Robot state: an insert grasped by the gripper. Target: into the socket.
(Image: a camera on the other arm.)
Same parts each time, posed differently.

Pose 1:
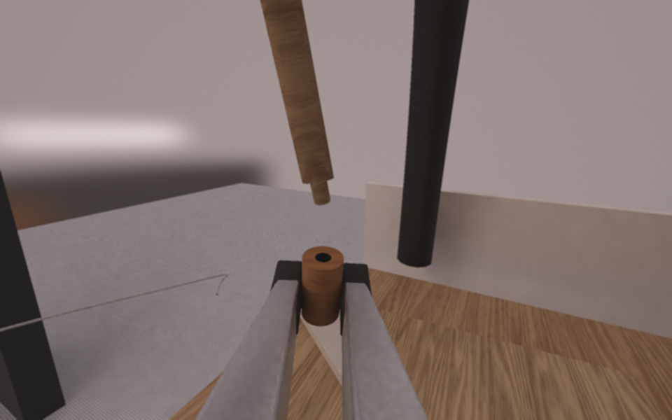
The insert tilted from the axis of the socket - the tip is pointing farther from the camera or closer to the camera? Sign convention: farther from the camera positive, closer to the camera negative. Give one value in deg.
0
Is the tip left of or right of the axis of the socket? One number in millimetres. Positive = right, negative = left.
-1.0

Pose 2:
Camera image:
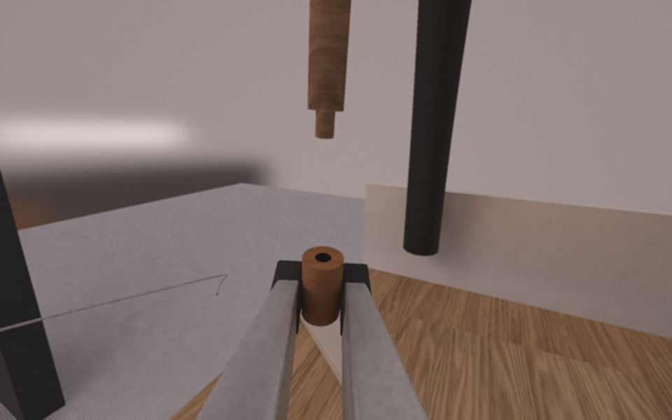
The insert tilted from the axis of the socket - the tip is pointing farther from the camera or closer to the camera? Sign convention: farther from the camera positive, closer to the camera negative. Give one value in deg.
0
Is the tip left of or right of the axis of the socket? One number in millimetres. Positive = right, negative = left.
-1.3

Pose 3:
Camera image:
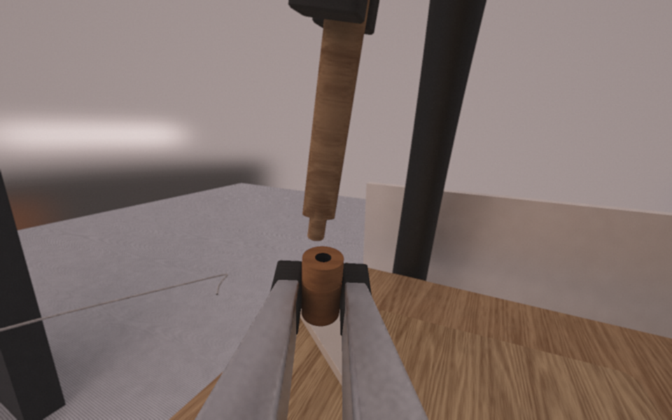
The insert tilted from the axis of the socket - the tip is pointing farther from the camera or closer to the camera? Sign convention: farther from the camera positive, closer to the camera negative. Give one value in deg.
-1
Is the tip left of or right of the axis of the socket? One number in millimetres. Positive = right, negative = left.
-2.6

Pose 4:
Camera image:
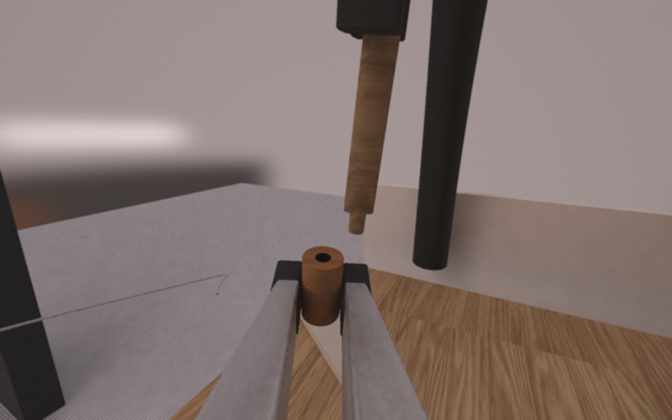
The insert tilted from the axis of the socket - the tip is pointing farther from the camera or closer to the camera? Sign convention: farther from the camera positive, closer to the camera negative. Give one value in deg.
-2
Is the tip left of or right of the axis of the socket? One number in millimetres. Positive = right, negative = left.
9.9
